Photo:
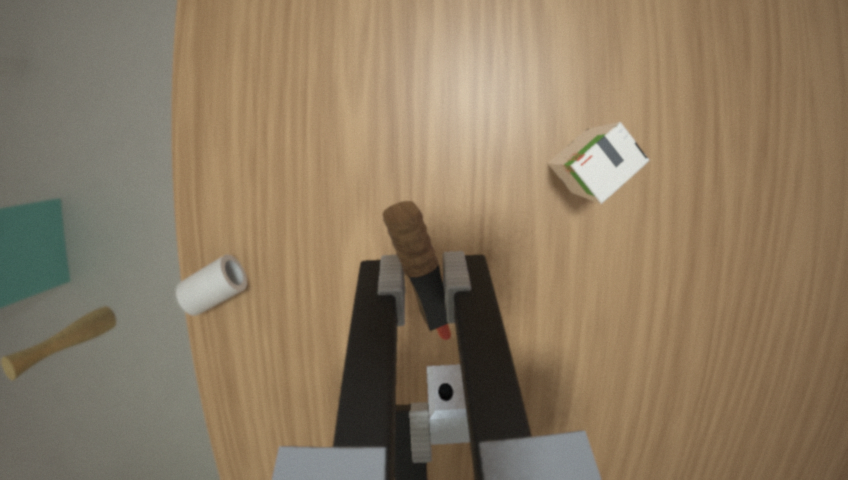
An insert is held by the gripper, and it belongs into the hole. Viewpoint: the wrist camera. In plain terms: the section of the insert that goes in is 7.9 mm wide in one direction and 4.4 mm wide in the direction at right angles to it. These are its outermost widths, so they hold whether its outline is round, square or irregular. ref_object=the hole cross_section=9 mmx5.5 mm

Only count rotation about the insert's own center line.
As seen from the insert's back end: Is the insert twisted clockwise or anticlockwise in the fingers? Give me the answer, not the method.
anticlockwise
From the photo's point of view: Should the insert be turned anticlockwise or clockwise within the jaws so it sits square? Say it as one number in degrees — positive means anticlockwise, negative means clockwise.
-15
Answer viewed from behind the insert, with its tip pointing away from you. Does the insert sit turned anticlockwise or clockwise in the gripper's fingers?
anticlockwise
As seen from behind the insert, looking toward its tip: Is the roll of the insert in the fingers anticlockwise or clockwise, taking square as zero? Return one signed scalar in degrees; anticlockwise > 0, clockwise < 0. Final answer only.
15
